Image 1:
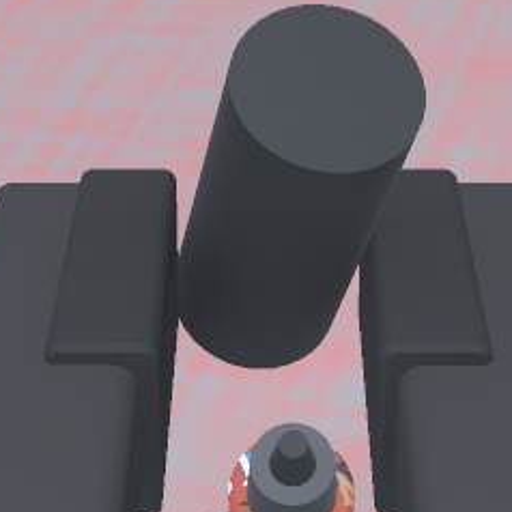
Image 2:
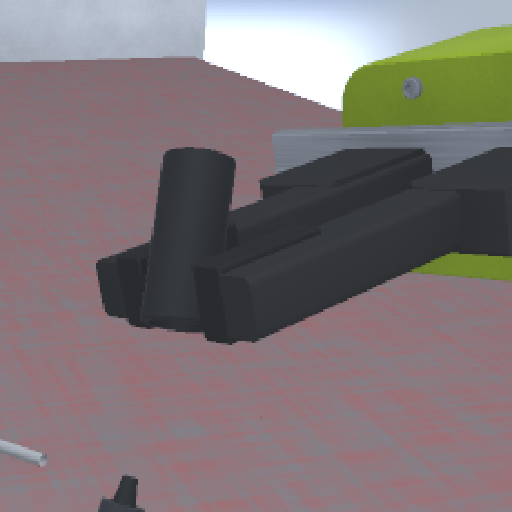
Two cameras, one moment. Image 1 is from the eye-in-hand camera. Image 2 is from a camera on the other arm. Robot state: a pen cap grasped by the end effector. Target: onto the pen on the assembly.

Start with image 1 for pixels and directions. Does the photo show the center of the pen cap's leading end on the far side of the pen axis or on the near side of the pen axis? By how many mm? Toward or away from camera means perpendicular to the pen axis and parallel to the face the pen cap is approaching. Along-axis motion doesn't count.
far side, 2 mm
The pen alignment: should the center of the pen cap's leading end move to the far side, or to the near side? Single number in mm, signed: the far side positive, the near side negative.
-2
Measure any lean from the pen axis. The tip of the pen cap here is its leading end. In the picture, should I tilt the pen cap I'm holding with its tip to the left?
No
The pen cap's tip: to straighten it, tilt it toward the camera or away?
Away, by 2°.
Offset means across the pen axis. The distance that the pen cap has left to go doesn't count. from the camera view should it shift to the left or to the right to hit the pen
to the right
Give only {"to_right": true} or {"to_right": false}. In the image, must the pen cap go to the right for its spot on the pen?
{"to_right": true}
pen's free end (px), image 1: (293, 444)
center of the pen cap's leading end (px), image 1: (254, 293)
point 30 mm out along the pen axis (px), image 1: (297, 315)
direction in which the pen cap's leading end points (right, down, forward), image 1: [-0.17, 0.57, 0.80]
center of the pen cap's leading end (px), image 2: (177, 325)
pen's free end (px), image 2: (130, 476)
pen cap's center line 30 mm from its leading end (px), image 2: (197, 172)
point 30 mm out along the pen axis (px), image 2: (171, 327)
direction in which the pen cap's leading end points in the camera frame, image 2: [-0.14, 0.99, -0.08]
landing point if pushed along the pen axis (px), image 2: (135, 479)
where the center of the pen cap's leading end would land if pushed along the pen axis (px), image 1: (256, 426)
